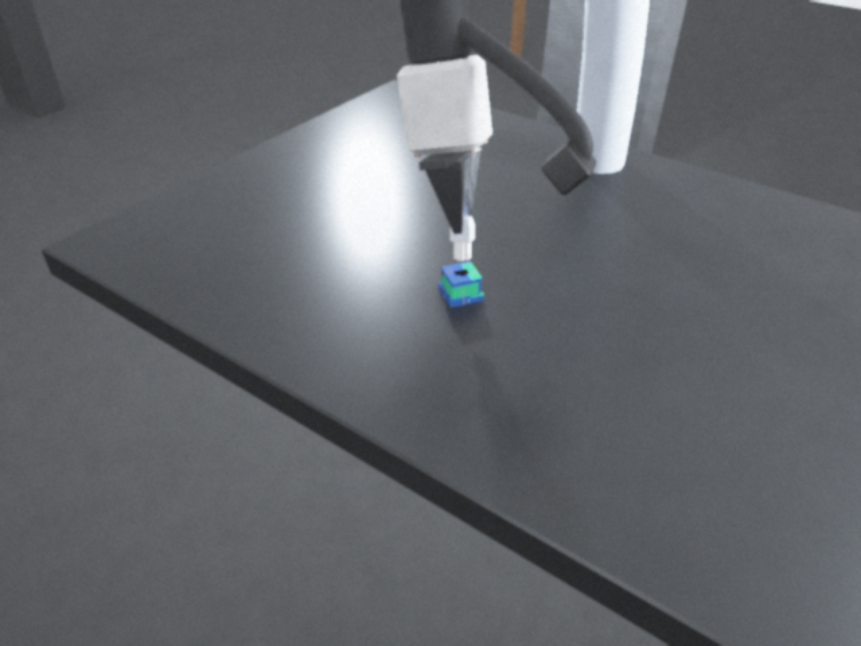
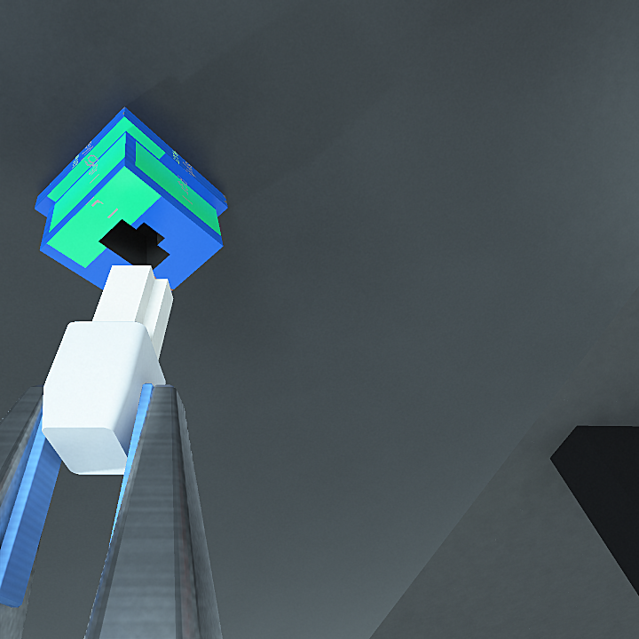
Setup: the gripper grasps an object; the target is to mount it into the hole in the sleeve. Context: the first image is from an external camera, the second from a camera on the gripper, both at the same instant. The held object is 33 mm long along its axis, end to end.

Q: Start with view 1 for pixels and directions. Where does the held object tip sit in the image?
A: x=462, y=258
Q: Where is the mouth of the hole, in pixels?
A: x=461, y=272
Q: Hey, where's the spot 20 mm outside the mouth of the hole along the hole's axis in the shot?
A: x=462, y=251
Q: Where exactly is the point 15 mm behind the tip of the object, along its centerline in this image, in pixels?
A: x=462, y=240
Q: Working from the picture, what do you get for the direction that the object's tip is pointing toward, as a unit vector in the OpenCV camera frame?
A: [0.03, 0.91, 0.41]
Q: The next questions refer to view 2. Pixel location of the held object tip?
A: x=140, y=288
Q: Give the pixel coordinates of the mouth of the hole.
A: x=135, y=248
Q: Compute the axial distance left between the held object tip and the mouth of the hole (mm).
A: 14 mm
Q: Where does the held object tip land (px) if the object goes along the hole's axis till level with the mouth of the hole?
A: x=139, y=245
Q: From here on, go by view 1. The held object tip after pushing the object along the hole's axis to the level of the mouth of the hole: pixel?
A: x=461, y=273
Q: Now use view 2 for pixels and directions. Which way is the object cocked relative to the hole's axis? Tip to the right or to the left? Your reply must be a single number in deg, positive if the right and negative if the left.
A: 11.9
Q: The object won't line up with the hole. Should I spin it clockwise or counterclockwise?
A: Spin it 37.3° counterclockwise.
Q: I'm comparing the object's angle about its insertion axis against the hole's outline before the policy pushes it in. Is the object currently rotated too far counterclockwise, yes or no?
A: No.
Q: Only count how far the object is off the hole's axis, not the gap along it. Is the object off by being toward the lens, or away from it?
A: Toward the lens, 1 mm.
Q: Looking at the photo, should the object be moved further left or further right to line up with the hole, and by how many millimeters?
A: Further left, 1 mm
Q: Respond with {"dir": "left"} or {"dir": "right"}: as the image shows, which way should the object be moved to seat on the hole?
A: {"dir": "left"}
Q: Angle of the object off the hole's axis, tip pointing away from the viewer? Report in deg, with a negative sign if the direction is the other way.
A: -10.0
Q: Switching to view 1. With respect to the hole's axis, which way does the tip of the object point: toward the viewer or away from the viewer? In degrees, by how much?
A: Toward, 15.1 degrees
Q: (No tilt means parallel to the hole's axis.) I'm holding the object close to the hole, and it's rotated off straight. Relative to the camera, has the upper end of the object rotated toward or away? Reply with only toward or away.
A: away
